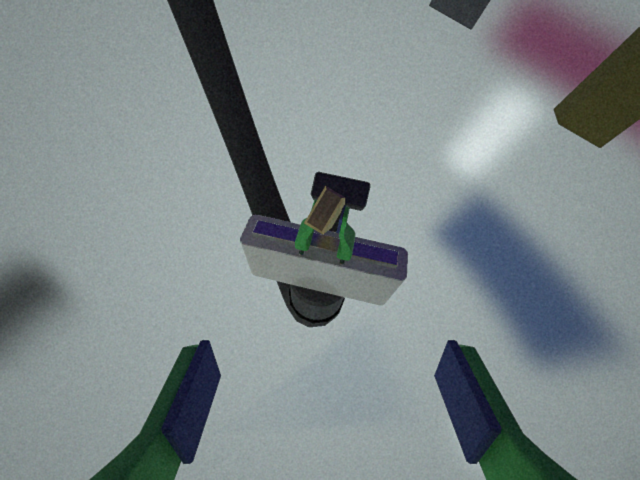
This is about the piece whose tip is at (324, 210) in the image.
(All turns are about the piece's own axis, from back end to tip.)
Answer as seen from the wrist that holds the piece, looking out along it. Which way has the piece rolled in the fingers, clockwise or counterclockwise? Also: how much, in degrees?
Counterclockwise, 18°
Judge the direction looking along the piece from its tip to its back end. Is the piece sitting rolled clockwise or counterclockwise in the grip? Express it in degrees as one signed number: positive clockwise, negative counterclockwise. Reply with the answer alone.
18
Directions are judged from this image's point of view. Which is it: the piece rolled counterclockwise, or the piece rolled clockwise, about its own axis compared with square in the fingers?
Clockwise
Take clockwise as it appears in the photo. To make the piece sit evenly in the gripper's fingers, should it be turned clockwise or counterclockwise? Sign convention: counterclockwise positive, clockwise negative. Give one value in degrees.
18
